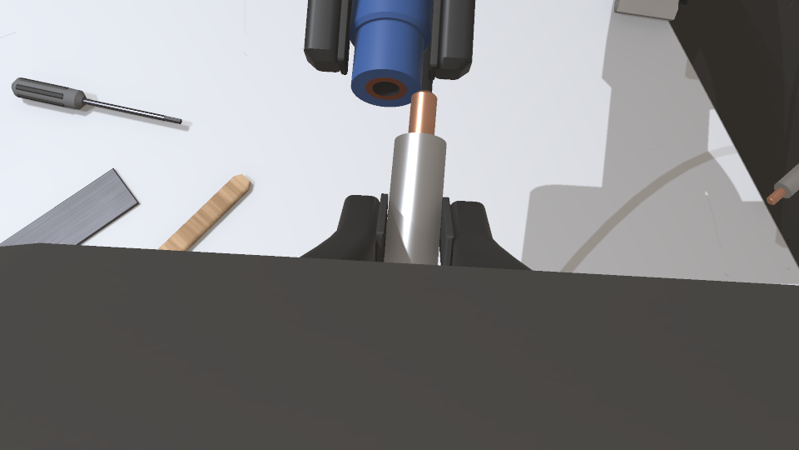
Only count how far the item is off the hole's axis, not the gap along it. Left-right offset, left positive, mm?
-8 mm

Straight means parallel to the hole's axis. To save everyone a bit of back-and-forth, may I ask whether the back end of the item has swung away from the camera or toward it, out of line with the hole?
Away
